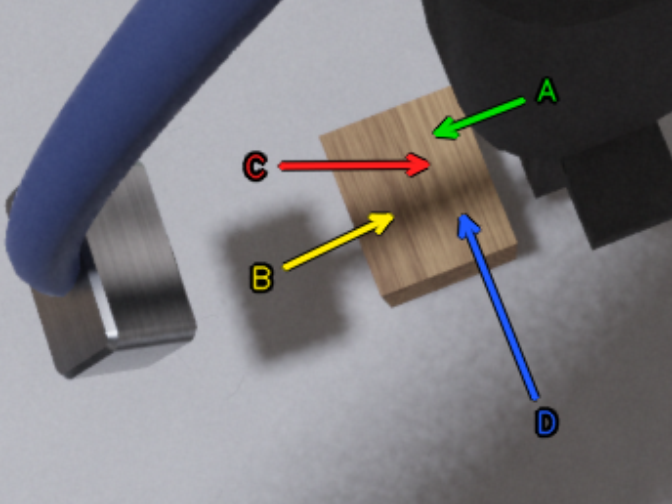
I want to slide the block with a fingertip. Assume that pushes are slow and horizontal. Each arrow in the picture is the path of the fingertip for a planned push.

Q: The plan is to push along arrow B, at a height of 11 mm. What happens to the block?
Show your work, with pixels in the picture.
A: The push goes from (285, 267) to (389, 217).
In the picture, it goes mostly right.
The center of mass is at (421, 200).
The push's line passes through the center of mass.
Pushing right, through the center of mass, slides it with almost no turn.
Answer: It slides along with almost no turn.
